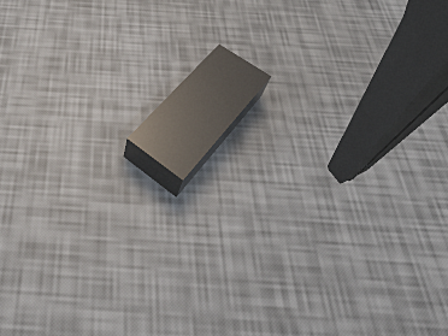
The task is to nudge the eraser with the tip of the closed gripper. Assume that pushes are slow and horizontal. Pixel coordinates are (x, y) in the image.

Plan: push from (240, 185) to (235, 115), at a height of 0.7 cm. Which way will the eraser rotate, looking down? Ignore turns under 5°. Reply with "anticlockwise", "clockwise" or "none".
anticlockwise
